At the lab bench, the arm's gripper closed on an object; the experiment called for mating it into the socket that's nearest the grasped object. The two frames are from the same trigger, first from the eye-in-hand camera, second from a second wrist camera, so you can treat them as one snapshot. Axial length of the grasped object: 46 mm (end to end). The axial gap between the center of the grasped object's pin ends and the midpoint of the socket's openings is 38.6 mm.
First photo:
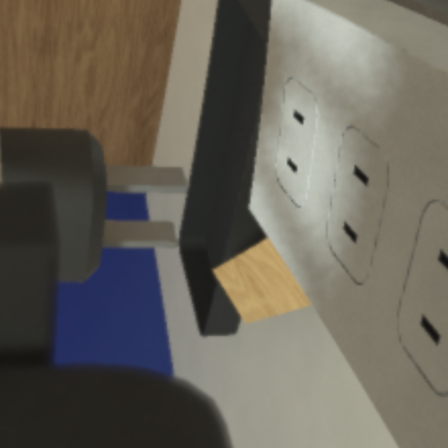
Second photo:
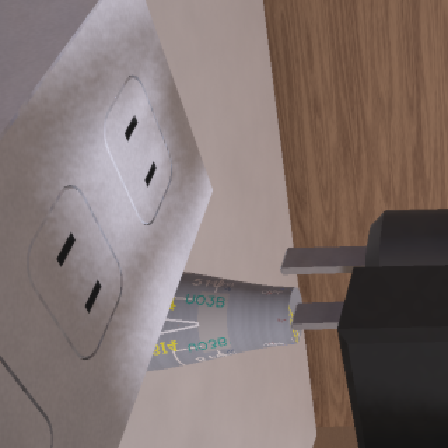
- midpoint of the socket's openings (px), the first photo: (355, 204)
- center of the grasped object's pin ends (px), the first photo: (180, 208)
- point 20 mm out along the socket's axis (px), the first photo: (266, 206)
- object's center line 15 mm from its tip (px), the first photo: (101, 206)
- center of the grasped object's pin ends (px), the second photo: (288, 289)
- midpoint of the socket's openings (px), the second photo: (80, 273)
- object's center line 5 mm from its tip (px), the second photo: (316, 288)
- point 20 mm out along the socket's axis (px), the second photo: (189, 270)
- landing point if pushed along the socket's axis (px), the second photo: (76, 295)
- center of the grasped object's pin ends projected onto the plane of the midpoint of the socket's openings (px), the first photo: (364, 204)
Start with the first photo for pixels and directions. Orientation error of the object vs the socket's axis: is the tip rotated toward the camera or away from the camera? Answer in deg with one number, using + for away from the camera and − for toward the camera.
-0.8
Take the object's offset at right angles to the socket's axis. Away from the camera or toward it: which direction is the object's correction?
Away from the camera.
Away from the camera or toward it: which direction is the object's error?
Toward the camera.
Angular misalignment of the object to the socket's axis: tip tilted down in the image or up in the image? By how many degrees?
1.7° down
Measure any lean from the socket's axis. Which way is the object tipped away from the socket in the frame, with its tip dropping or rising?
dropping
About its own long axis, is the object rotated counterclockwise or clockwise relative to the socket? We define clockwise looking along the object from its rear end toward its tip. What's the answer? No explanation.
clockwise
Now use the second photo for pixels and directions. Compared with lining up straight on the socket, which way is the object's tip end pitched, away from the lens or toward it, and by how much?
Toward the lens, 1.9°
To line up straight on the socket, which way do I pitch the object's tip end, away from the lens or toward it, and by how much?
Away from the lens, 1.9°
